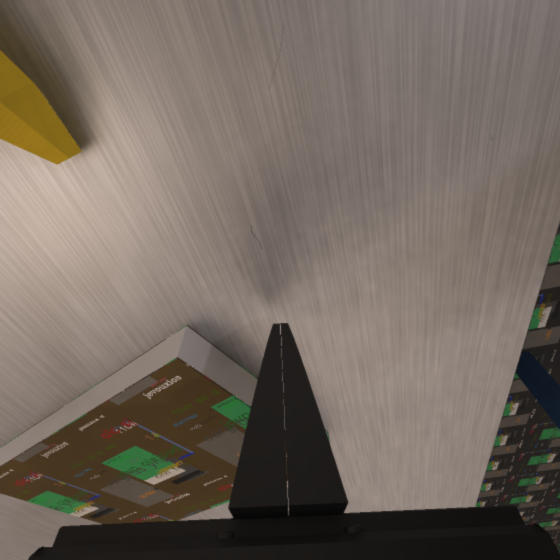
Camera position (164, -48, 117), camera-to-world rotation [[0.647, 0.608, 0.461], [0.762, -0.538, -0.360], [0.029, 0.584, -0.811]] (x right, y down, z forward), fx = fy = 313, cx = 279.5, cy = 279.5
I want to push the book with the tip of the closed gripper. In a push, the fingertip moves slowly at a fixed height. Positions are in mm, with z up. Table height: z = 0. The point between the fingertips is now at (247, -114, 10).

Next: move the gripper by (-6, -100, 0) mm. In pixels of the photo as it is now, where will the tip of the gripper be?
(142, 406)

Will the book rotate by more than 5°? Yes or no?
Yes
